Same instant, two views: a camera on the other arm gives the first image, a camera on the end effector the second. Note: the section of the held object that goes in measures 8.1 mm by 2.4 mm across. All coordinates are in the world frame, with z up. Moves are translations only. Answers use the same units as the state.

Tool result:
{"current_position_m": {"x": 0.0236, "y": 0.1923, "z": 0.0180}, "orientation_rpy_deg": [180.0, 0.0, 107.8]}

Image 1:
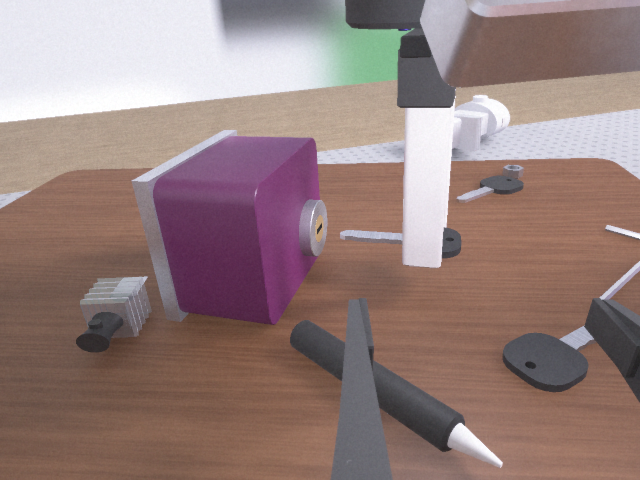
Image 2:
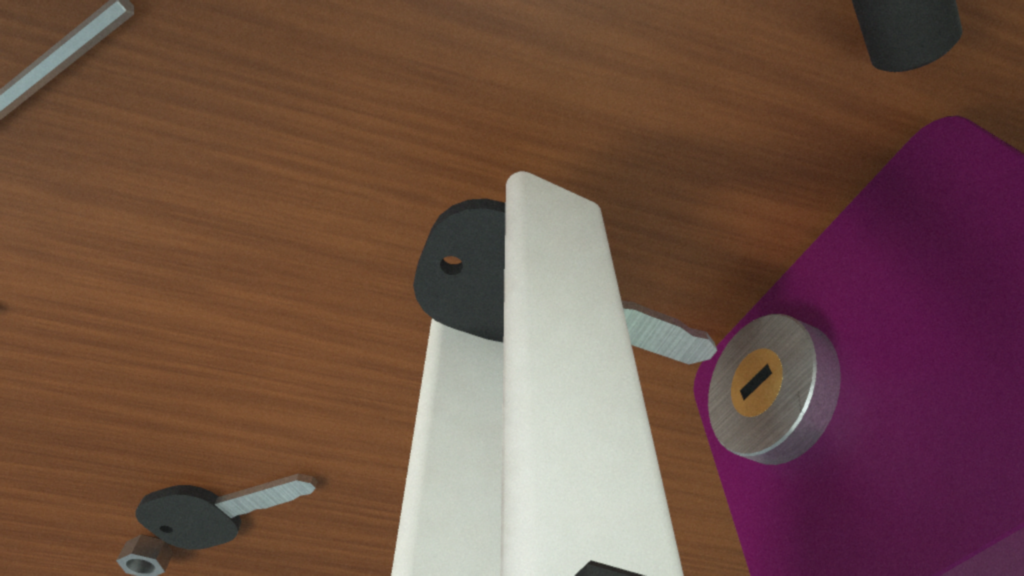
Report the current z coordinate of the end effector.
0.0180 m
